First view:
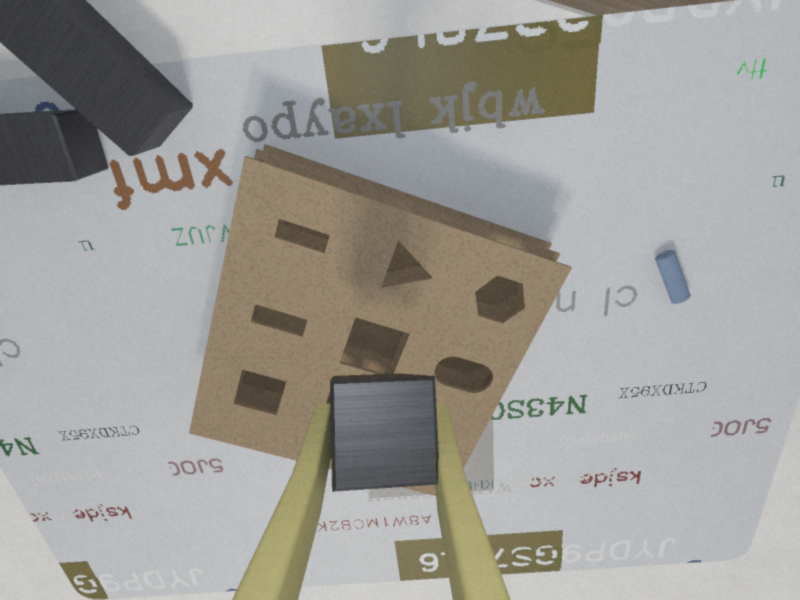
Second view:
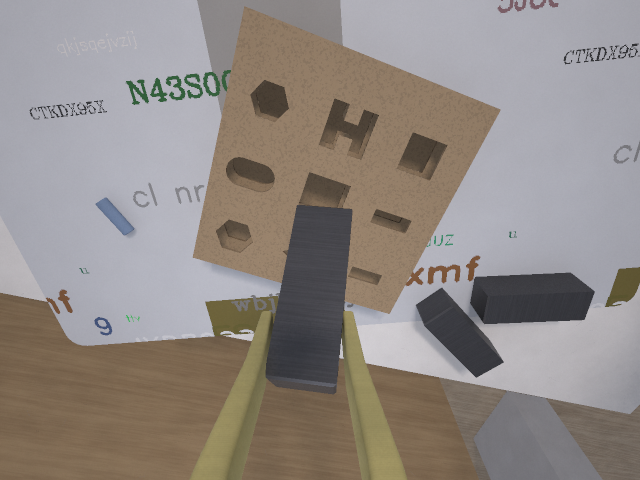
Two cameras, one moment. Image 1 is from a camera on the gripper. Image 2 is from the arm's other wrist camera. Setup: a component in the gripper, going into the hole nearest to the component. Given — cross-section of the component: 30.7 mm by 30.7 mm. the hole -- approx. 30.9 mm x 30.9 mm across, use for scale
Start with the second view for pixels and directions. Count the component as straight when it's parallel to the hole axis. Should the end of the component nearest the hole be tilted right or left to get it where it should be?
left
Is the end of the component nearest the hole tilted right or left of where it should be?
right
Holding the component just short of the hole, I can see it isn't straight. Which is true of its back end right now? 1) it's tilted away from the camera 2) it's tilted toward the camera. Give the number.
1
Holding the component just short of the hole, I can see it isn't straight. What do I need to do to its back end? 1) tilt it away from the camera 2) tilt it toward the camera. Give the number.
2
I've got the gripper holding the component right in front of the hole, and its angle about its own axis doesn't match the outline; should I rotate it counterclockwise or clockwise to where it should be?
Rotate it 19° clockwise.
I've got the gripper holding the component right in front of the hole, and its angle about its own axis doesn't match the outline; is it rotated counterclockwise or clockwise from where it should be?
It's rotated 19° counterclockwise from where it should be.
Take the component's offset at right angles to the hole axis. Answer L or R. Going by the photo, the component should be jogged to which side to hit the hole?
L
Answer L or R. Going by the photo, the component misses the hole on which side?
R
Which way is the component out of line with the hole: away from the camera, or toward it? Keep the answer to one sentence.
It is out of line toward the camera.
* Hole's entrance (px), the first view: (374, 348)
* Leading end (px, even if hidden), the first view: (367, 407)
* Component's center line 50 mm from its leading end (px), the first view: (374, 418)
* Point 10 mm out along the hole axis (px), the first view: (373, 358)
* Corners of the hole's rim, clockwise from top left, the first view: (355, 317), (410, 333), (391, 378), (339, 363)
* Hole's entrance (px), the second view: (323, 199)
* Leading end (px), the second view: (325, 220)
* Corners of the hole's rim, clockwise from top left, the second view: (309, 172), (350, 186), (335, 224), (296, 211)
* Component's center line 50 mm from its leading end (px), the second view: (314, 301)
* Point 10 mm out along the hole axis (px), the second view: (323, 203)
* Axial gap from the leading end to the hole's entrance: 47.4 mm
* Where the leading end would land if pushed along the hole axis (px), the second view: (324, 195)
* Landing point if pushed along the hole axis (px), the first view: (372, 353)
